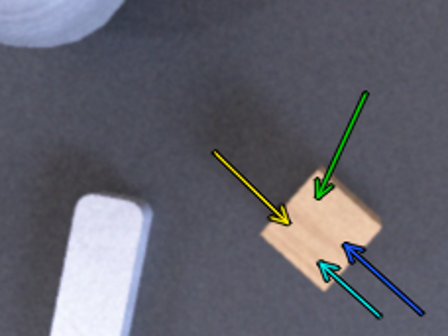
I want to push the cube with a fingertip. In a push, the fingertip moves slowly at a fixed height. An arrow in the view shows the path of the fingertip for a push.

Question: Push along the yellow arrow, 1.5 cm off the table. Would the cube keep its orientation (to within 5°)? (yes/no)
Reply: no
